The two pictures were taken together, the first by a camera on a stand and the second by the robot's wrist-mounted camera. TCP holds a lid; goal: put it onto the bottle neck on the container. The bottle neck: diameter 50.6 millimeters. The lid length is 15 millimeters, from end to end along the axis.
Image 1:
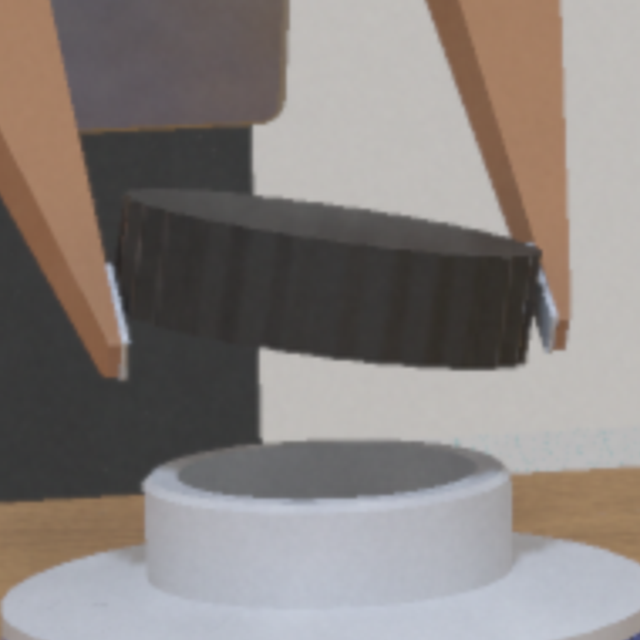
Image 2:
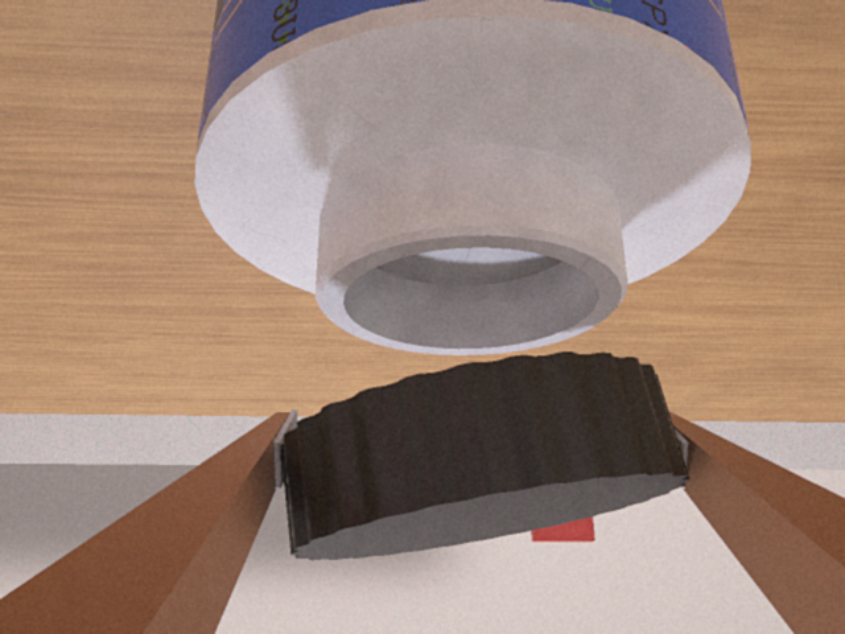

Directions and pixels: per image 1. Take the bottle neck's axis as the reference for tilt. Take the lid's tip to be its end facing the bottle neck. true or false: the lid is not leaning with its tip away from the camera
true

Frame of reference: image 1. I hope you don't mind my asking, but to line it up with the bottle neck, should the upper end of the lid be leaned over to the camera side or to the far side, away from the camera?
Camera side

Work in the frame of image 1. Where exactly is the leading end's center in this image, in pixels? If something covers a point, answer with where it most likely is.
(319, 332)

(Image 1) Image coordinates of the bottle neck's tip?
(327, 470)

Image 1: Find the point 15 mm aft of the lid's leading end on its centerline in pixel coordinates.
(334, 224)

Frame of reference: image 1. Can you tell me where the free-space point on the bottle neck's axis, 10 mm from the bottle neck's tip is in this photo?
(325, 399)

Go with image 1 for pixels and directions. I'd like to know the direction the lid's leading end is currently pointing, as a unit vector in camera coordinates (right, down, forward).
[-0.14, 0.98, 0.12]

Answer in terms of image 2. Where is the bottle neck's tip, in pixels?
(469, 306)

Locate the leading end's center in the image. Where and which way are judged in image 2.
(469, 421)

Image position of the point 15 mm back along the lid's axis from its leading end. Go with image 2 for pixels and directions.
(489, 520)

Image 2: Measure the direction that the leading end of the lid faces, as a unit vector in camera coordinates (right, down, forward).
[-0.17, -0.91, 0.38]

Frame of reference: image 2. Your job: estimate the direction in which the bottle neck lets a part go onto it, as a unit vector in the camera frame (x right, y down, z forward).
[0.00, -0.93, 0.38]

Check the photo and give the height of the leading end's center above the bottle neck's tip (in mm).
19 mm

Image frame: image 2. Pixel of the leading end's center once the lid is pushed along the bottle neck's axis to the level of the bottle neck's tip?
(466, 306)

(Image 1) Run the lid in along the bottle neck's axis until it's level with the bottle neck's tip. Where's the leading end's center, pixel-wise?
(323, 470)
